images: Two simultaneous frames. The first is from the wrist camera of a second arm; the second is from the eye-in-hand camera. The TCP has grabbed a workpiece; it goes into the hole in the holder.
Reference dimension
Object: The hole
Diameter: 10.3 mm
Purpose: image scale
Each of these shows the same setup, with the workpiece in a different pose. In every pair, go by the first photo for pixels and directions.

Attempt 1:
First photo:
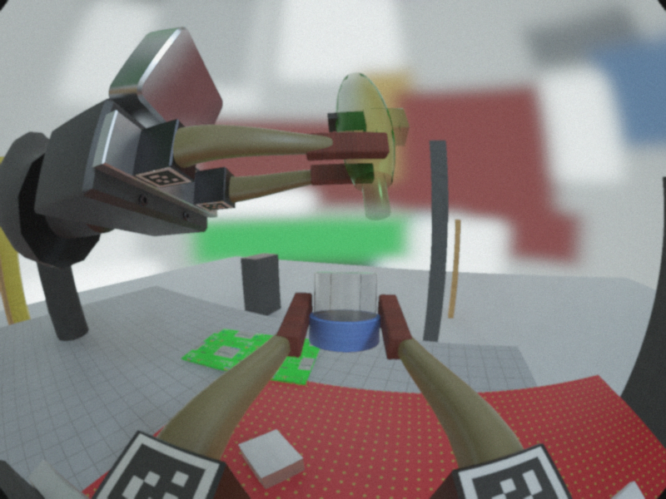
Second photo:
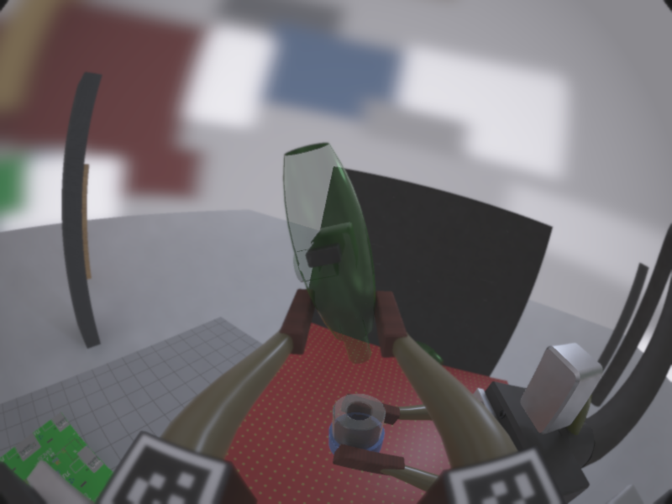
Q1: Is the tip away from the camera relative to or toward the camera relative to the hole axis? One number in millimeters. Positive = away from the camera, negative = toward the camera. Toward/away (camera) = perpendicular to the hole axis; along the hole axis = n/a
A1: 2.1

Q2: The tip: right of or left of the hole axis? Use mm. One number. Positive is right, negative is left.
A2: 10.9

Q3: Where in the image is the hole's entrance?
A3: x=346, y=272

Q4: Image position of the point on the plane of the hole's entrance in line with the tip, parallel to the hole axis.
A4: x=377, y=272

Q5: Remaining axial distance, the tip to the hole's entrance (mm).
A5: 20.1 mm

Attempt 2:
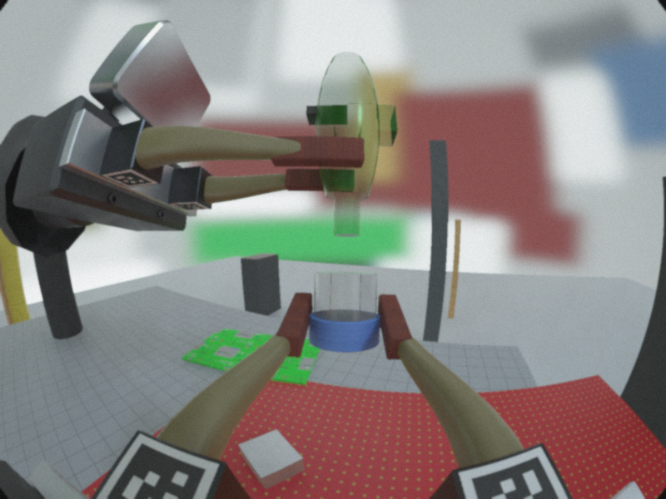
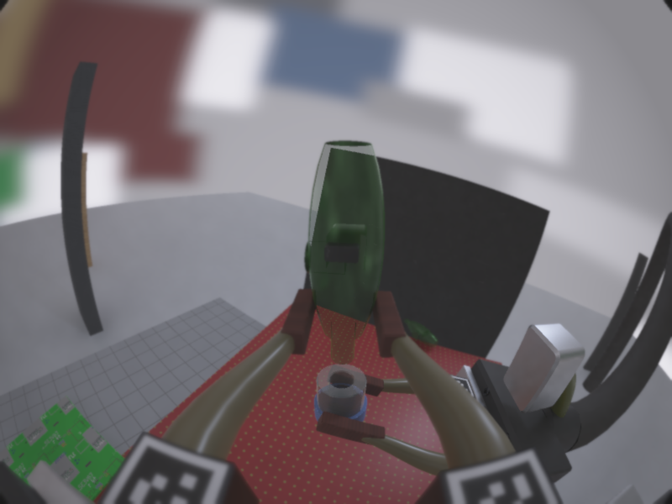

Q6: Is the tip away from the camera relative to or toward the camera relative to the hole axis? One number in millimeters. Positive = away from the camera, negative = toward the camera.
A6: 0.0

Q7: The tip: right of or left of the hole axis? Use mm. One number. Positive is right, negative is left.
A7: 0.0

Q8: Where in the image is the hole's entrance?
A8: x=346, y=272

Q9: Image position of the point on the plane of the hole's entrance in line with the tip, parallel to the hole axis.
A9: x=346, y=272

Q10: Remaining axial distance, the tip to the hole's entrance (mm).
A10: 12.6 mm

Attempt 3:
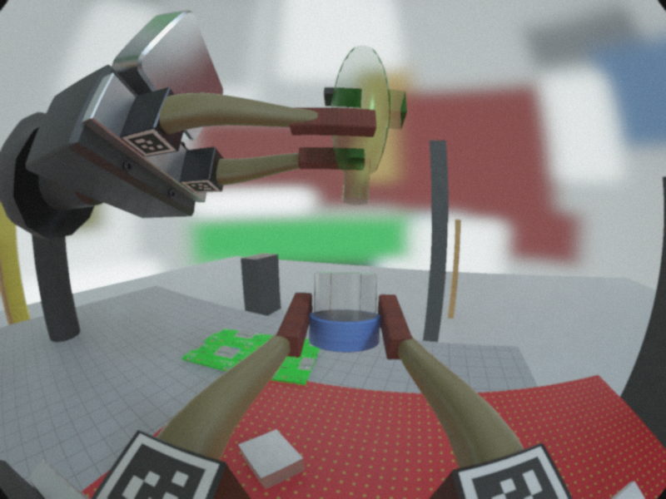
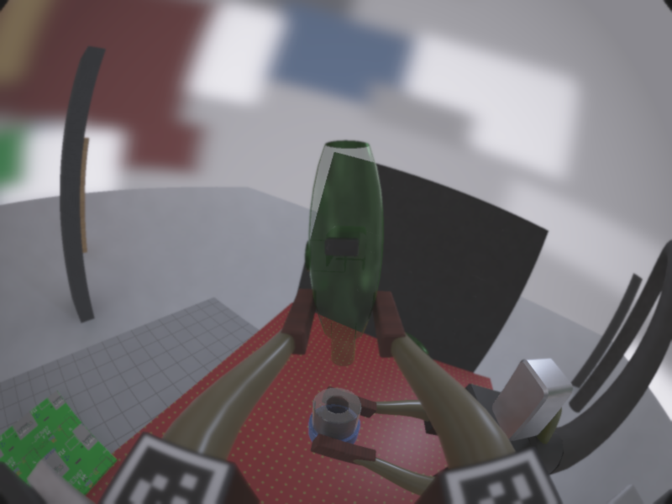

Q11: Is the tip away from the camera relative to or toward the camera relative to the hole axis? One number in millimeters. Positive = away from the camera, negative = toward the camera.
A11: 0.3

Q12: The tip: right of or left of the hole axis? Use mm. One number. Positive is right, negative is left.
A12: 2.8

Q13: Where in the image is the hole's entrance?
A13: x=346, y=272

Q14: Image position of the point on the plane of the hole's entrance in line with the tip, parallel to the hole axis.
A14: x=354, y=272

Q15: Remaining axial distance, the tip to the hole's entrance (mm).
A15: 24.6 mm

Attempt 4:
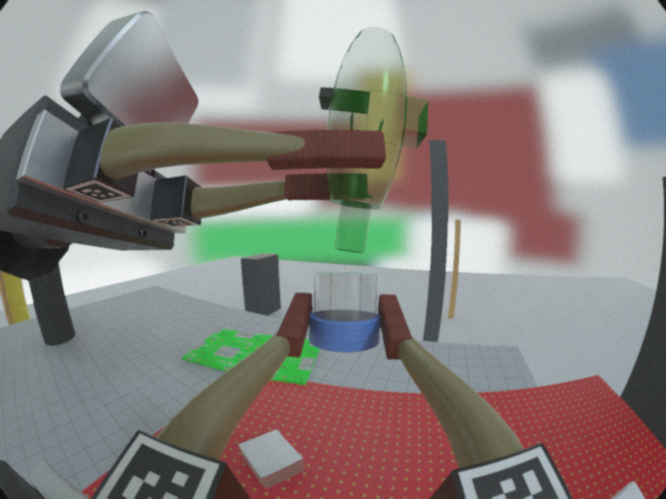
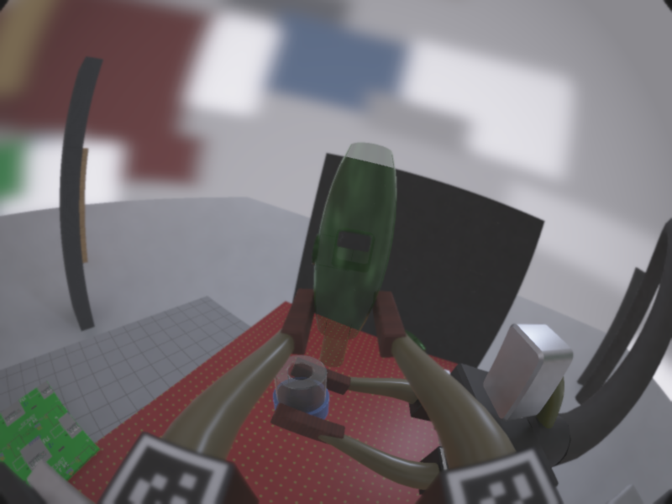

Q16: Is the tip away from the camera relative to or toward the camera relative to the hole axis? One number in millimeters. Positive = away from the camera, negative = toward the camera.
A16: -12.0

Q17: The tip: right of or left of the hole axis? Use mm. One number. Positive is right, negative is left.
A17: 0.9

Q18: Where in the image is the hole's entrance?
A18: x=346, y=272

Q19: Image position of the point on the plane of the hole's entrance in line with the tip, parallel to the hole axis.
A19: x=348, y=273

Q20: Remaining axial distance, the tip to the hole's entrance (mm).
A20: 6.6 mm
